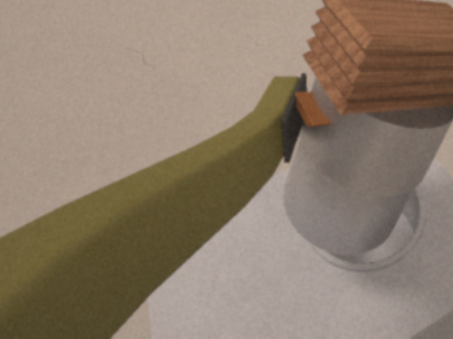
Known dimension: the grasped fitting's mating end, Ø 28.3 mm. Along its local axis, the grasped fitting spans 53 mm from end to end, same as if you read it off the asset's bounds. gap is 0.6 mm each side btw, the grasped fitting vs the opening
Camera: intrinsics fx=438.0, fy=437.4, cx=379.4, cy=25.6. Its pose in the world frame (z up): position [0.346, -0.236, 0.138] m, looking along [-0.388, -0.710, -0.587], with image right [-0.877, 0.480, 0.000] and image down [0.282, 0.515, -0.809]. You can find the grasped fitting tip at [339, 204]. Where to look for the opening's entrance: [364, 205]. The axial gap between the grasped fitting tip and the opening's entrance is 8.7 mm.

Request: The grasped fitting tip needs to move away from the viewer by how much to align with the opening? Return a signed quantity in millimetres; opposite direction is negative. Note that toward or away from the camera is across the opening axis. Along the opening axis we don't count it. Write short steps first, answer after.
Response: Tip at [339, 204], opening at [364, 205]
Gap along the axis ≈ 8.7 mm
Pushed straight in, it lands at [340, 224]
Its miss has a component of 16.6 px toward the viewer
Scale that way ≈ 3.57 px/mm
Offset = 16.6 / 3.57 = 4.6 mm
So: 4.6

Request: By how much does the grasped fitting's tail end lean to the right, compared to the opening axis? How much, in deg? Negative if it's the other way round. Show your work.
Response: Tip at [339, 204]
50 mm back along its center line: [411, 29]
If it were straight, that would be at [323, 44]
The difference has a component of 91.0 px to the right
At about 5.28 px/mm, that's 91.0 / 5.28 = 17.2 mm
Its tail end leans asin(17.2 / 50) = 20° that way, so its tip points to the left
So: 20

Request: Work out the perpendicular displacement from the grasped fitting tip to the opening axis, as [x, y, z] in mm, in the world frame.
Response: [-7.6, -1.9, 0.0]

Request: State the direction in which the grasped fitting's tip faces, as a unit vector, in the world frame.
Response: [0.38, 0.01, -0.93]

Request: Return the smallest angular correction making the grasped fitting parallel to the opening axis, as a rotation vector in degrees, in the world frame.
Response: [-1, 22, 0]

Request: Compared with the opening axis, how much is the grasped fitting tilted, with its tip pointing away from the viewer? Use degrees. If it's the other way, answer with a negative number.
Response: -10

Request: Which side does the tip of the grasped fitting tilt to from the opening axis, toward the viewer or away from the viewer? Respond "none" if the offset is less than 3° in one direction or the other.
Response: toward

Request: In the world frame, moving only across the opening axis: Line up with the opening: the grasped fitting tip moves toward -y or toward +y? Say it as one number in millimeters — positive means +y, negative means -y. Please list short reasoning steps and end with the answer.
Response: Move to the right ≈ 6.3 mm, along [-0.92, 0.38, 0.00]
Move away from the viewer ≈ 4.6 mm, along [-0.38, -0.92, 0.00]
y: 6.3 × 0.38 + 4.6 × -0.92 = -1.8 mm
So: -1.8

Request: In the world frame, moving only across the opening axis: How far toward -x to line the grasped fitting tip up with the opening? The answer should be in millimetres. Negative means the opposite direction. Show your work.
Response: Move to the right ≈ 6.3 mm, along [-0.92, 0.38, 0.00]
Move away from the viewer ≈ 4.6 mm, along [-0.38, -0.92, 0.00]
x: 6.3 × -0.92 + 4.6 × -0.38 = -7.5 mm
So: 7.5
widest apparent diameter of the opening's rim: 111 px
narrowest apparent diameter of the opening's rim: 102 px
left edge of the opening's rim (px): [308, 210]
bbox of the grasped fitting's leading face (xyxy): [284, 164, 390, 254]
